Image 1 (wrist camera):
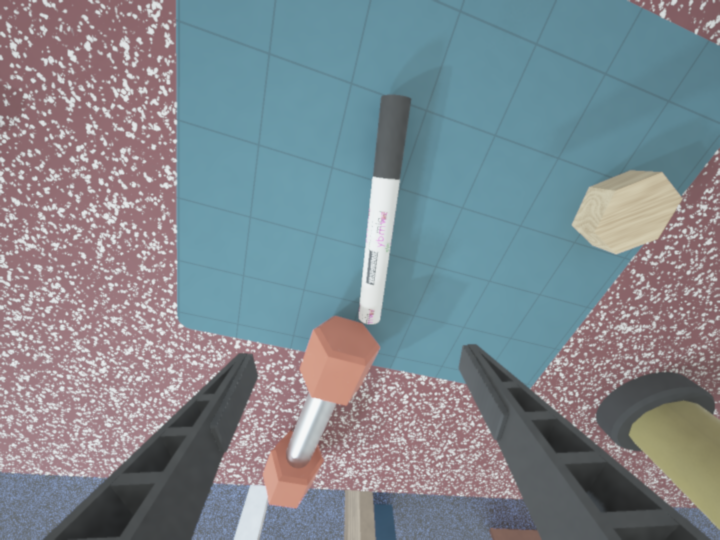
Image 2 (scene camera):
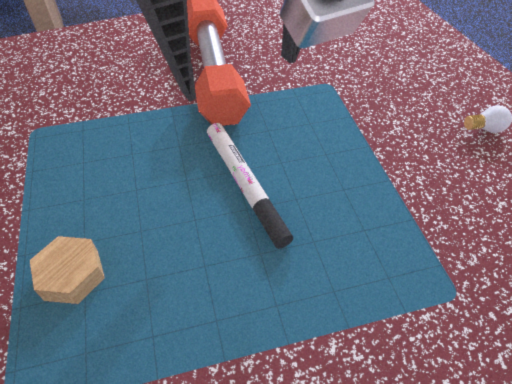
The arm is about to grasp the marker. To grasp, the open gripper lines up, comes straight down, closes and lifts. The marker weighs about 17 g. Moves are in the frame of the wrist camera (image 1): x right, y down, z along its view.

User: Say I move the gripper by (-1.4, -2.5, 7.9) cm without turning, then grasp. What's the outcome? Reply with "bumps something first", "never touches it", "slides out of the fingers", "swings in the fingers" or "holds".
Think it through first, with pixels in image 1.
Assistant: Open fingertips: (281, 289) and (397, 285)
Their height above the table: 0.5 cm
Way in: clear.
The fingers overlap it by 1.1 cm from their tips.
Width at the pads: 2.0 cm
Once gripped, the pads press on it head-on.
Weight: about 17 g
Center of mass: (380, 226), 4.5 cm horizontally from the middle of where it's gripped
The pads can hold that.
Answer: holds

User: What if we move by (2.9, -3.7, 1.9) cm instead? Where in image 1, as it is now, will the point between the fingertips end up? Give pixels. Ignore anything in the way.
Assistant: (417, 269)

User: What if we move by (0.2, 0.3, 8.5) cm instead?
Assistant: (362, 324)

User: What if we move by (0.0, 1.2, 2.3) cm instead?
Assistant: (358, 368)

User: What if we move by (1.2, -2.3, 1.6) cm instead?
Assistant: (383, 300)
